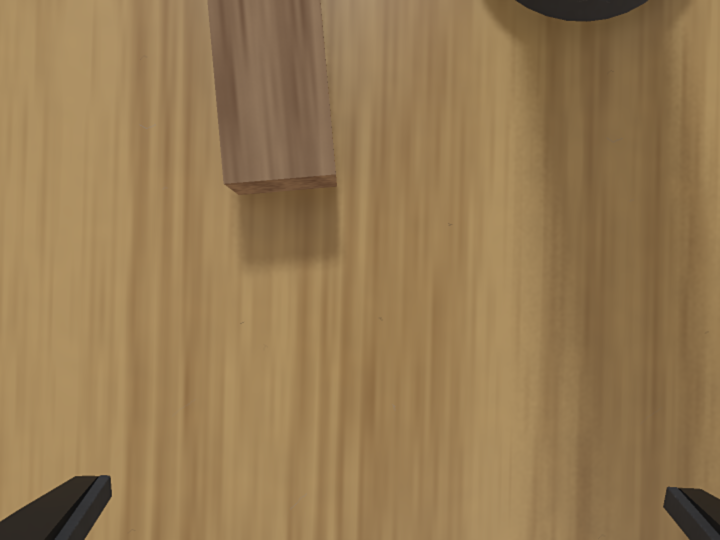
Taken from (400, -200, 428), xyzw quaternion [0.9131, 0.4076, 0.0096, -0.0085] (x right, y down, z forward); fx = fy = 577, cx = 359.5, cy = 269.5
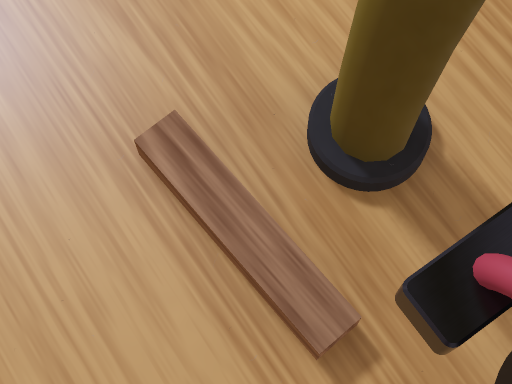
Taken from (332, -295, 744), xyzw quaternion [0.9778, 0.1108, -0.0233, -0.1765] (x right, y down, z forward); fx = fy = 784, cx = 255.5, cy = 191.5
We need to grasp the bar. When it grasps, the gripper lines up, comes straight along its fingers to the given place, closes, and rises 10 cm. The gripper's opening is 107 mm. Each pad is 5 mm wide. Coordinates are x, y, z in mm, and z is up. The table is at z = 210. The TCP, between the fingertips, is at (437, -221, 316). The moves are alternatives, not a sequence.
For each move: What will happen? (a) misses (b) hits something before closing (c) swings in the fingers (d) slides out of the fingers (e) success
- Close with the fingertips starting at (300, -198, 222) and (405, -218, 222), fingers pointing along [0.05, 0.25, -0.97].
d
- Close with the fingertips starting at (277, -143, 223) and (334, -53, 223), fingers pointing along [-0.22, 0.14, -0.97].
b
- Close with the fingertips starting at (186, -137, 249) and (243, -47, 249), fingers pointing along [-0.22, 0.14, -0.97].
a
